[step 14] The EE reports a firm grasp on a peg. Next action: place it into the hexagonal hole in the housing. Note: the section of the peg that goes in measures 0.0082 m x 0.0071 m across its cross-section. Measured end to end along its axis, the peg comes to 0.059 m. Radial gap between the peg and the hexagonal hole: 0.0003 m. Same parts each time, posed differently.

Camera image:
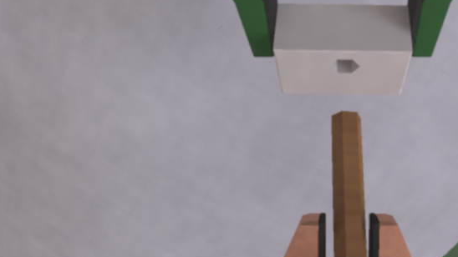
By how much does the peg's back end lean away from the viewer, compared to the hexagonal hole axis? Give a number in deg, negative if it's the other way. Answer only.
-0.1
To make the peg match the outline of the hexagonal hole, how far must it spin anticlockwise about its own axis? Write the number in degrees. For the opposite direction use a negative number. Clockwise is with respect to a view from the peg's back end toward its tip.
+13.0
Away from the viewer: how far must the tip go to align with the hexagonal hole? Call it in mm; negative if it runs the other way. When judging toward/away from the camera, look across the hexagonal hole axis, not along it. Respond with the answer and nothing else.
+3.7
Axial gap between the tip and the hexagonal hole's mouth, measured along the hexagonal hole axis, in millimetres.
18.0 mm

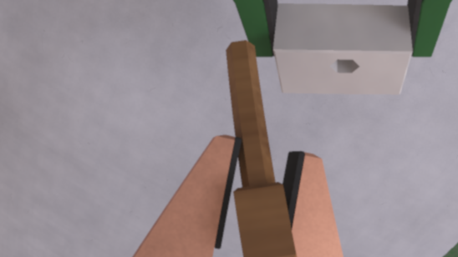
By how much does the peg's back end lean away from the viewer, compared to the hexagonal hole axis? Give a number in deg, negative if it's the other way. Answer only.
+0.4
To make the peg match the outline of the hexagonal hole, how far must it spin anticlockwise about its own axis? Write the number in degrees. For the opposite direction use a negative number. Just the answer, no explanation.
+3.0
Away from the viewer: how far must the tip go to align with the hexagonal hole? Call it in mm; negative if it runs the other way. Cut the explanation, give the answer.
+7.5
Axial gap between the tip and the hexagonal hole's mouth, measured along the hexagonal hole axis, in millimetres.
1.1 mm

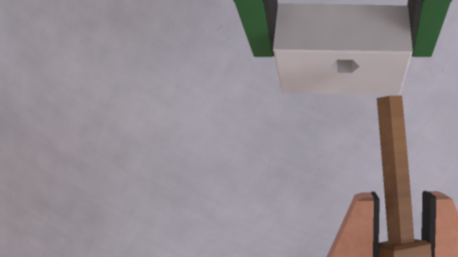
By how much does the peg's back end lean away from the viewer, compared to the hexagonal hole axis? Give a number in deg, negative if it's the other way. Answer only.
+17.8
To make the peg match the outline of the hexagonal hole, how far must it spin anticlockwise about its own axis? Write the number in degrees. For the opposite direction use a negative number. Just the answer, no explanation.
+22.0
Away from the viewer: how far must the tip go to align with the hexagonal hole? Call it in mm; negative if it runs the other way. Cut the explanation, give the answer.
+1.3
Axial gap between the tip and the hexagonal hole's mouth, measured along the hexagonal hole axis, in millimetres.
11.4 mm

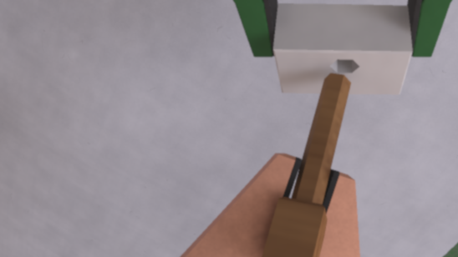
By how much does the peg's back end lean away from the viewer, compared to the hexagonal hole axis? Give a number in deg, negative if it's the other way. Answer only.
-6.7
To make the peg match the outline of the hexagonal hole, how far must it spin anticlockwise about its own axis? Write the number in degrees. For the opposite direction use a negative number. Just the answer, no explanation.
-3.8
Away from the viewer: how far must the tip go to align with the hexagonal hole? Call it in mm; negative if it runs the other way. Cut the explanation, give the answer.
-3.4
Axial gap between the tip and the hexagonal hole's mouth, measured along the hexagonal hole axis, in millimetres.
3.0 mm

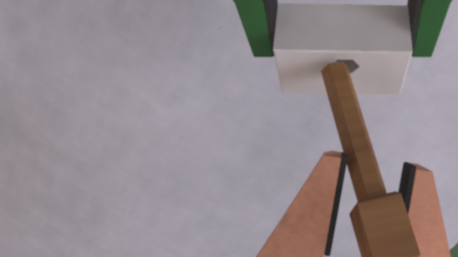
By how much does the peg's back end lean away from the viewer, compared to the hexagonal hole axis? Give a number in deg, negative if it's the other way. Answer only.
+0.6
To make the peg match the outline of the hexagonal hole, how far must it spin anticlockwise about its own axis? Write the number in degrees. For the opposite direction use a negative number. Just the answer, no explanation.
+7.7
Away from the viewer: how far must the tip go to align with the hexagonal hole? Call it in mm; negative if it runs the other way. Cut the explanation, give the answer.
+0.6
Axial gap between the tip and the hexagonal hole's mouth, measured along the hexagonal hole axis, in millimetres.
1.2 mm
